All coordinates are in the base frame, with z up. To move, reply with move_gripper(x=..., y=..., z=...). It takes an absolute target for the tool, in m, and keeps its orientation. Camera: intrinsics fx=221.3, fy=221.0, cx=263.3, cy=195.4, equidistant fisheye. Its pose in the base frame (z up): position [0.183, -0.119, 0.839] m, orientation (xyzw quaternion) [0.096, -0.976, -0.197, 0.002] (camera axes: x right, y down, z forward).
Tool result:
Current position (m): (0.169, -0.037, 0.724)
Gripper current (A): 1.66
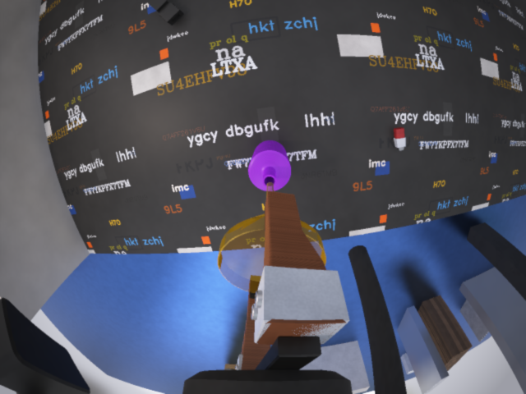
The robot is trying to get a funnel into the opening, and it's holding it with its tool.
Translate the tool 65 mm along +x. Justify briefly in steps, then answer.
Now at (0.169, -0.037, 0.724)
Move by (0.065, 0.000, 0.000)
x: 0.169 + 0.065 = 0.234
y: -0.037 + 0.000 = -0.037
z: 0.724 + 0.000 = 0.724
So: move_gripper(x=0.234, y=-0.037, z=0.724)
